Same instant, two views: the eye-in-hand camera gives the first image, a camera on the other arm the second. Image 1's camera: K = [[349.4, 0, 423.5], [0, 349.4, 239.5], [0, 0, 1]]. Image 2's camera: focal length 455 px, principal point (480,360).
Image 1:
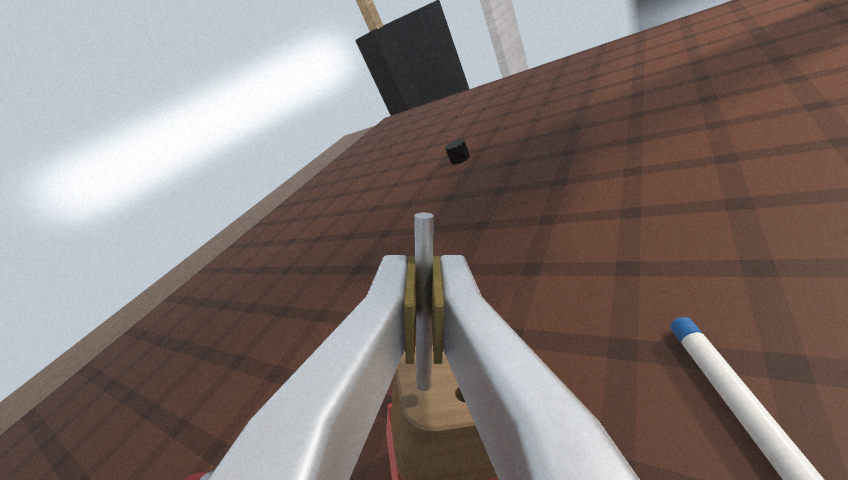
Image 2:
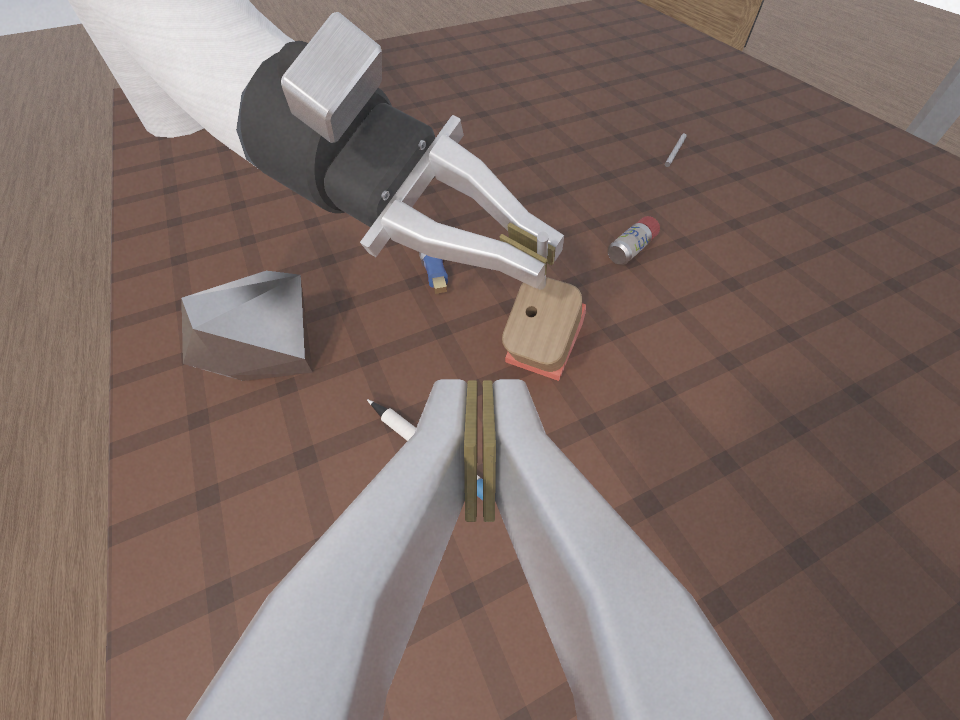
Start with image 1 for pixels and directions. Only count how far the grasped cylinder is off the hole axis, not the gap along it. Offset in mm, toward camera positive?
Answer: 5.1 mm

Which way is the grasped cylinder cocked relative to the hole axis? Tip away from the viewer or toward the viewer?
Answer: toward

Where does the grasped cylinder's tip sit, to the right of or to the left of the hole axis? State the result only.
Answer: left

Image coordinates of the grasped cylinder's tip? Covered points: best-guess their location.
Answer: (423,385)

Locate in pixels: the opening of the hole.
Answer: (464,393)

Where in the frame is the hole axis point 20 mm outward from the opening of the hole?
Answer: (472,352)

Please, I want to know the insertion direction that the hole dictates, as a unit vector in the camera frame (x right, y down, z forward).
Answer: [-0.08, 0.89, 0.44]

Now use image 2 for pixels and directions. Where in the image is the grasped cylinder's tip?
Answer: (540,285)

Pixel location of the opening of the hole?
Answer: (531,311)

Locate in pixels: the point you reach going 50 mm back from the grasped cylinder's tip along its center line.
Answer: (542,249)

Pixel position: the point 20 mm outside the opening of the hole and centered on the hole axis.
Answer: (527,302)

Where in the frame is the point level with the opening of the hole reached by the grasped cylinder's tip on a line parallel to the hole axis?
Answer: (541,288)

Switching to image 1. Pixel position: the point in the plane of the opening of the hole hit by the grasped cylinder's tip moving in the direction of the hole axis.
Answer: (422,396)
